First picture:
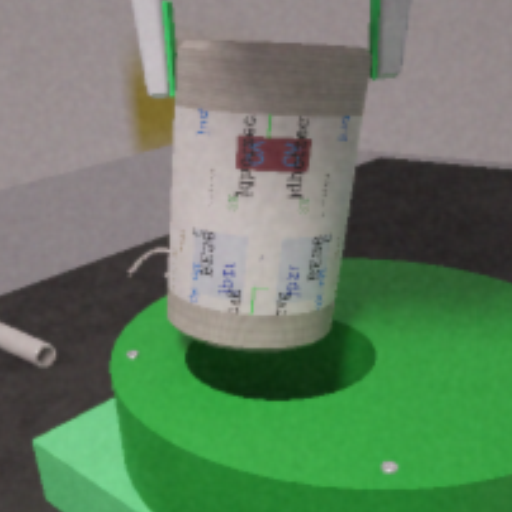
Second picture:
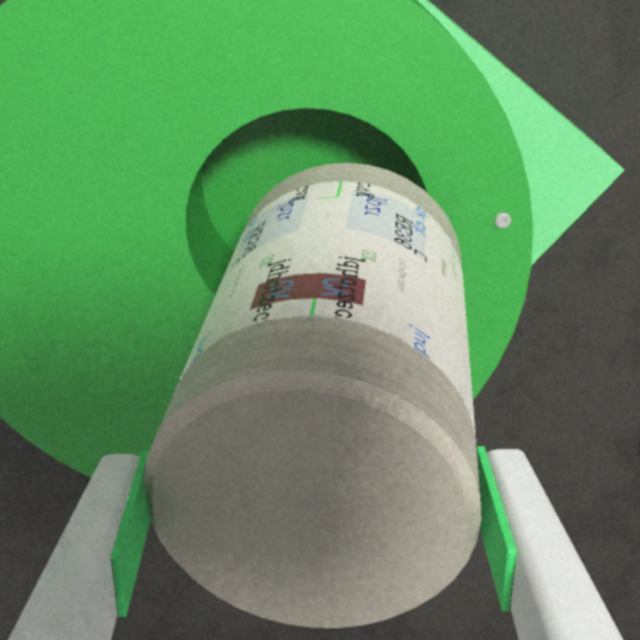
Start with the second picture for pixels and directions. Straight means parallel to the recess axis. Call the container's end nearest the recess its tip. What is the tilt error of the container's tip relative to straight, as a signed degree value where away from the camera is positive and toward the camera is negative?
-5°
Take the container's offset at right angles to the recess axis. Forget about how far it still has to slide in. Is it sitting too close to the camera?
No
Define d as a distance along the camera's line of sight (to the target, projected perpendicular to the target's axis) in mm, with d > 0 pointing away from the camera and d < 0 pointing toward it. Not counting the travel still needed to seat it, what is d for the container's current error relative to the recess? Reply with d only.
5.8
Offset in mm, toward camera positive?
-5.8 mm
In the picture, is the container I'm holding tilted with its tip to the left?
No
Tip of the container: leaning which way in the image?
Right
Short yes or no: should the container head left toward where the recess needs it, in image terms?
Yes
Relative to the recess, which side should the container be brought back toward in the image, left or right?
Left
